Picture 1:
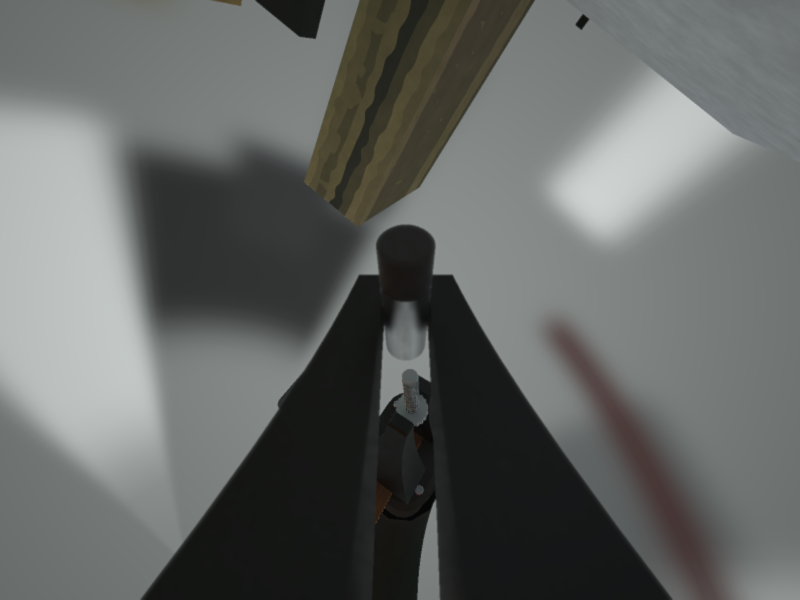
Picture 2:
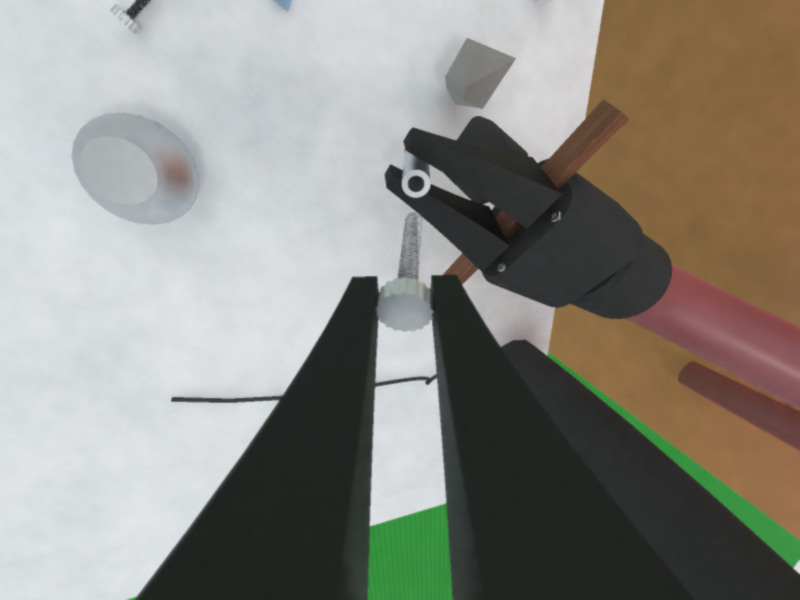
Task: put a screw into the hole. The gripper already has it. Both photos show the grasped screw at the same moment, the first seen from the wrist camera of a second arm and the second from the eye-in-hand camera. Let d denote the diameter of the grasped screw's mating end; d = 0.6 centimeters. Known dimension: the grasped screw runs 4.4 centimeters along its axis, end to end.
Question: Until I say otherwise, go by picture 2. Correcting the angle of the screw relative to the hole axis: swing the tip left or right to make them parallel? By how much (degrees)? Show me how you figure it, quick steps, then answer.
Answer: Tip at x=413, y=219
30 mm back along its center line: x=407, y=276
If it were straight, that would be at x=412, y=275
The difference has a component of 4.8 px left
At about 3.62 px/mm, that's 4.8 / 3.62 = 1.3 mm
Its tail end leans asin(1.3 / 30) = 2° that way, so its tip points right
So: left, 2 degrees

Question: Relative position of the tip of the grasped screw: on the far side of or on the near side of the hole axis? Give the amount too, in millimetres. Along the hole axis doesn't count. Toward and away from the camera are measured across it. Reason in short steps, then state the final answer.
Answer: Picture 2: tip at x=413, y=219, hole at x=416, y=184
Picture 1: tip at x=410, y=376, hole at x=405, y=342
Let g be the gap along the axis, d the offset away from picture 2's camera, and s the offset to the right in picture 2
s ≈ -0.6 mm
In picture 2 it looks 11.3 mm out along the axis: 0.42 g + 0.91 d + 0.01 s = 11.3
In picture 1 it looks 1.5 mm across the axis (right is positive): 0.85 d - 0.53 s = 1.5
Solving: g = 23.9 mm, d = 1.4 mm
So: far side, 1.4 mm

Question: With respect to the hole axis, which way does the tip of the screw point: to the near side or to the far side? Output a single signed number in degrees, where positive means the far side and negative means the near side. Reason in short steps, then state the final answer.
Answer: If it were straight, the screw would be seen about 30° from end-on
It's seen about 31° from end-on
Its tail end leans 31 - 30 = 1° to the far side, so its tip points to the near side
So: -1

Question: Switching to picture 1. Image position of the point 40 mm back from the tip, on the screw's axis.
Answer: x=412, y=408

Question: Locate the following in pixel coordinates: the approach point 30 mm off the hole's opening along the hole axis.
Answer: x=405, y=382

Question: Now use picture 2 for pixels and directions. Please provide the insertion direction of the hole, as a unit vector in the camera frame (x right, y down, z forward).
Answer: [0.04, -0.70, 0.71]

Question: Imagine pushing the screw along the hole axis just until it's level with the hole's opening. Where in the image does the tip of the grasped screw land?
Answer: x=414, y=187

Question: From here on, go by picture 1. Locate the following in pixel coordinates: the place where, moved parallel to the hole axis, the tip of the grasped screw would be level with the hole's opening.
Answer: x=410, y=343

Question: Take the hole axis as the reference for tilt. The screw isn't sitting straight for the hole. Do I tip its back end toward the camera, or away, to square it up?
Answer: Toward

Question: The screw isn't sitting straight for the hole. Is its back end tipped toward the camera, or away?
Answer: Away
